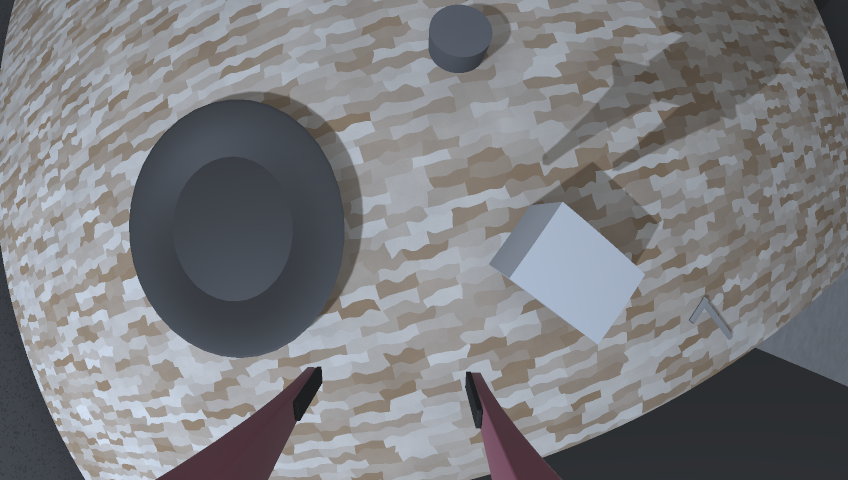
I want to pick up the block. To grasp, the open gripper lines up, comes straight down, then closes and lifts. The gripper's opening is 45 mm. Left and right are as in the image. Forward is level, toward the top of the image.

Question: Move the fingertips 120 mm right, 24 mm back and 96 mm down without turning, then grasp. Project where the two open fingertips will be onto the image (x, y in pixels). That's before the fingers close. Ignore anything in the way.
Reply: (567, 339) and (628, 335)

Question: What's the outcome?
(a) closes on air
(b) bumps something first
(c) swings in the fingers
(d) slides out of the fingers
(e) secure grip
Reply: a
